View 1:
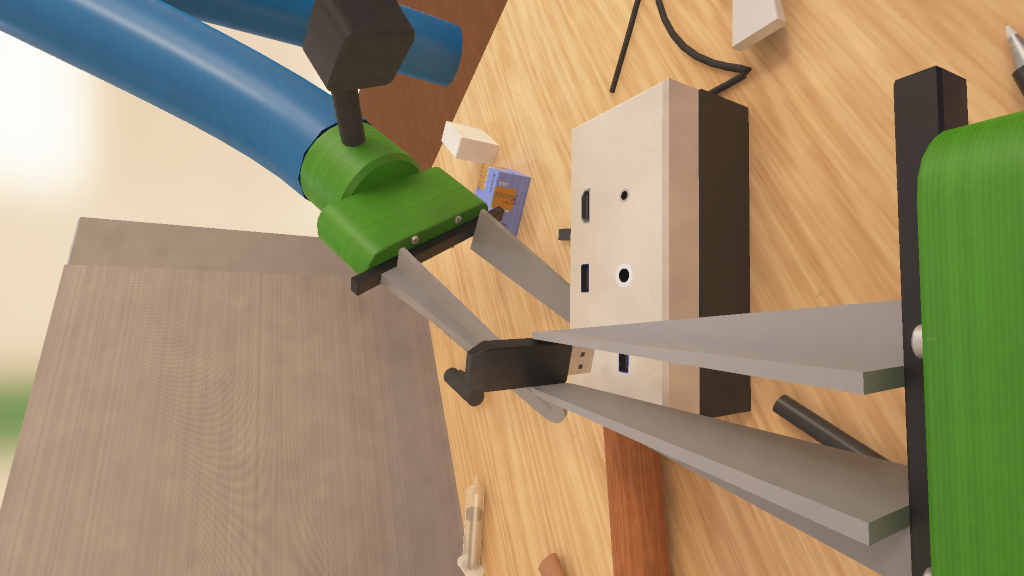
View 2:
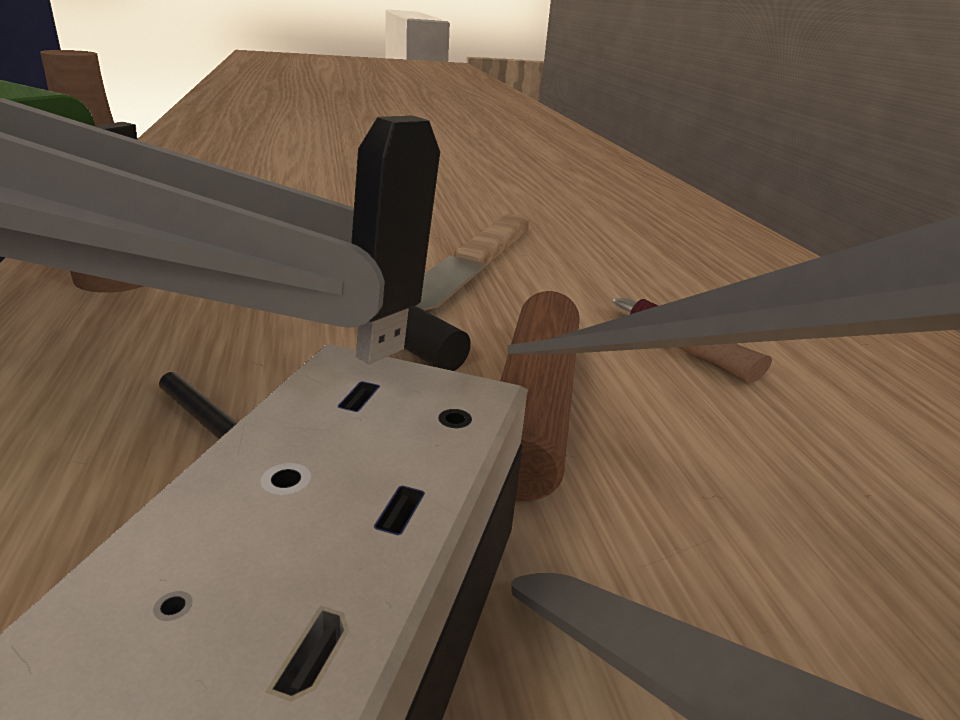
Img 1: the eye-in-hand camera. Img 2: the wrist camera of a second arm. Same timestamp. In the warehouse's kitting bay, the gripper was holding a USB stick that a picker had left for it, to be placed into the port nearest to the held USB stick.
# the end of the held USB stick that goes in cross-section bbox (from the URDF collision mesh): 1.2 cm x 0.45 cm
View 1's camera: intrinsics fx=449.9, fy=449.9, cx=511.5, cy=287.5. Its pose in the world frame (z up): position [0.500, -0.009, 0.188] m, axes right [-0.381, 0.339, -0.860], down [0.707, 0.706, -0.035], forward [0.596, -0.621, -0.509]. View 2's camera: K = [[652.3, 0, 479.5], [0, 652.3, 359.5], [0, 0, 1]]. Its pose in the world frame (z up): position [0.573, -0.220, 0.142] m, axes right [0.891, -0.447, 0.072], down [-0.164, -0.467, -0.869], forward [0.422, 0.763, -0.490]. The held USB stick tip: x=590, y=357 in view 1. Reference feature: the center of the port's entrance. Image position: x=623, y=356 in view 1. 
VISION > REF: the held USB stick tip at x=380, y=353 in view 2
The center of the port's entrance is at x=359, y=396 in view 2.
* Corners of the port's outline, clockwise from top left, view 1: x=619, y=340, x=628, y=341, x=628, y=372, x=619, y=371
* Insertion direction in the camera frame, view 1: [0.86, 0.03, 0.51]
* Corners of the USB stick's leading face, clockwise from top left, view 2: x=354, y=357, x=390, y=342, x=404, y=349, x=369, y=365
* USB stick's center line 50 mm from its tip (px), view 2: x=402, y=133
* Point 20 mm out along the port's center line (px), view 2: x=357, y=323
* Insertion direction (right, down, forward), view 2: [-0.07, 0.87, 0.49]
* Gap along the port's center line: 13.1 mm
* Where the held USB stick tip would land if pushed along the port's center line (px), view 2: x=380, y=400
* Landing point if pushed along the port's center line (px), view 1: x=614, y=355
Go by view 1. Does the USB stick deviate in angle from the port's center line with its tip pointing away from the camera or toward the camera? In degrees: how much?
Toward, 5 degrees
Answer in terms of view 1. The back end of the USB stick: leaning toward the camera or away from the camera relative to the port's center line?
Away
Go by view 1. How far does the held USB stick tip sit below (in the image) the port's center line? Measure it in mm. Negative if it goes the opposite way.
-0.6
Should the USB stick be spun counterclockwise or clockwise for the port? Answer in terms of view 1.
Counterclockwise
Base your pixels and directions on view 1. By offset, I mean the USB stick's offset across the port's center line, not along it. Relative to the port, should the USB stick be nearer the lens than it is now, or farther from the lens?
Nearer
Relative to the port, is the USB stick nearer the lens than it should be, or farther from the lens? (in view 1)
Farther
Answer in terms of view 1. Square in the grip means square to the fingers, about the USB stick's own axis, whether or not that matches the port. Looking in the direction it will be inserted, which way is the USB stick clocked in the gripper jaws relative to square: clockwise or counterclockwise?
Clockwise
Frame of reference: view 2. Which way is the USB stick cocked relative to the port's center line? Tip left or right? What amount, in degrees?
Left, 5 degrees
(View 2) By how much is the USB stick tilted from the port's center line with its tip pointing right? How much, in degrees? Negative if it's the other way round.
-5
